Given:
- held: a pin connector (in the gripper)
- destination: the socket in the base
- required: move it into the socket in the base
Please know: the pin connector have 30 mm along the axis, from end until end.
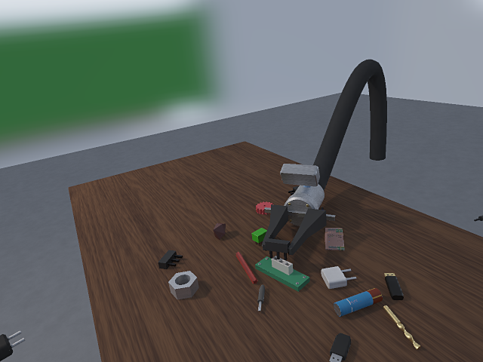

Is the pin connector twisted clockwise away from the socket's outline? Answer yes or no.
No
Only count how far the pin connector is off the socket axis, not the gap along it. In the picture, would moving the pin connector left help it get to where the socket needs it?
No
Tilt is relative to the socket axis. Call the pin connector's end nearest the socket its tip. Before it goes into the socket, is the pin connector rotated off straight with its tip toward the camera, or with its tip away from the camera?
It's rotated with its tip toward the camera.
